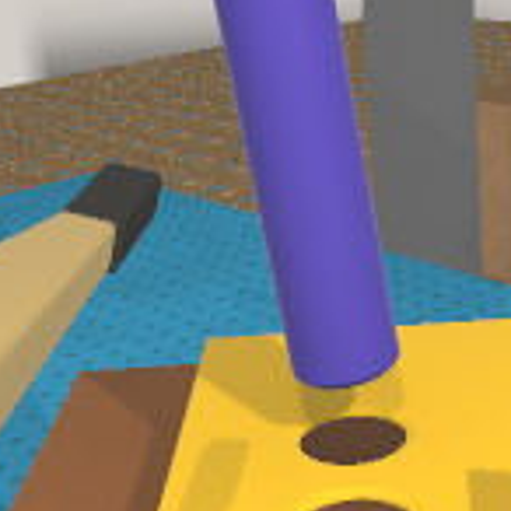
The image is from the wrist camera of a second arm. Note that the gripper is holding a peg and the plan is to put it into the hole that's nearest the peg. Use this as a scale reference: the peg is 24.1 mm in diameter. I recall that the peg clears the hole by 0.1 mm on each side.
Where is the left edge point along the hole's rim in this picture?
(298, 438)

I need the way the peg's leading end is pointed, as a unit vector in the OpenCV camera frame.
[0.17, 0.95, 0.26]

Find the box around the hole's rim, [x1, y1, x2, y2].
[298, 408, 406, 461]

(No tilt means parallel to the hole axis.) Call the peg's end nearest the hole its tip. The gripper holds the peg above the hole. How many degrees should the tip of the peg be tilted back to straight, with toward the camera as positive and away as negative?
-3°

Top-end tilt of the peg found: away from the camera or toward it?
The top end is tilted 3° away from the camera.

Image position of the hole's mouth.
(352, 433)

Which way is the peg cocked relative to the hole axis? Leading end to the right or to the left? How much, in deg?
right, 7 degrees

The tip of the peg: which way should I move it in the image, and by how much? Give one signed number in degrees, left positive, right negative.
7°

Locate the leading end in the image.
(348, 369)

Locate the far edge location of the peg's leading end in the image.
(347, 353)

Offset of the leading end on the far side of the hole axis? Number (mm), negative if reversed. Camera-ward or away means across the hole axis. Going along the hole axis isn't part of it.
-0.1

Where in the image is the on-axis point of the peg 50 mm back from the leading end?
(304, 150)

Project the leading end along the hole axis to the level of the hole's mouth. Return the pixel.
(352, 433)

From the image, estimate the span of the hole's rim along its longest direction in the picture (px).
108 px

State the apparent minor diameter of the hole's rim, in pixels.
52 px
